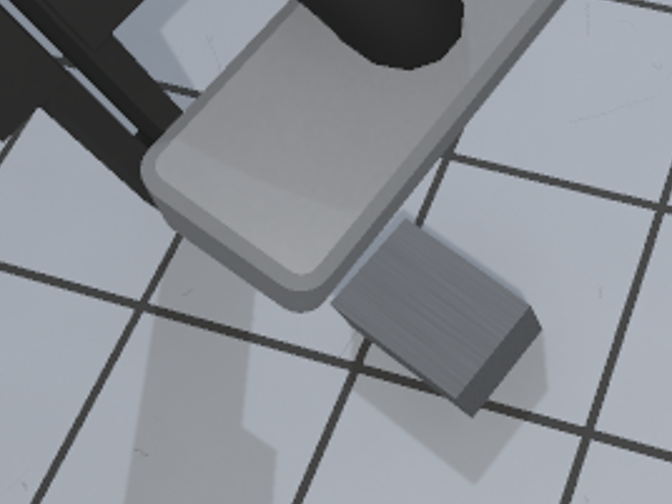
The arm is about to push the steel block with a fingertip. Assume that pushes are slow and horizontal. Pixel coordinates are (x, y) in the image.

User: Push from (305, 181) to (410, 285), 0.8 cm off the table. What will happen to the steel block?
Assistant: It slides along with almost no turn.
